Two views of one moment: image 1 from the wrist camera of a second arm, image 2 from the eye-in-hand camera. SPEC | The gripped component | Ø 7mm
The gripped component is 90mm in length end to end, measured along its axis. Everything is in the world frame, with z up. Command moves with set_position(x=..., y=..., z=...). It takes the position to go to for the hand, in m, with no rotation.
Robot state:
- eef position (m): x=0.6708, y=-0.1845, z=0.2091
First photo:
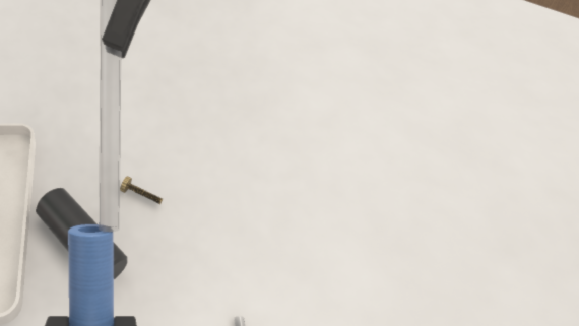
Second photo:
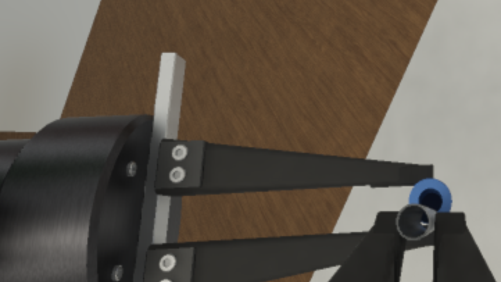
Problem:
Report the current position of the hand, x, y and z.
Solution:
x=0.6708, y=-0.1845, z=0.2091
